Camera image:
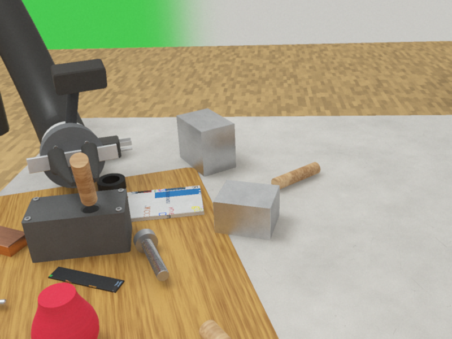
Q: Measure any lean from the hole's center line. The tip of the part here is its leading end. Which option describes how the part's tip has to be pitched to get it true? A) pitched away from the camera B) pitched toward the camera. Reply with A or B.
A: B
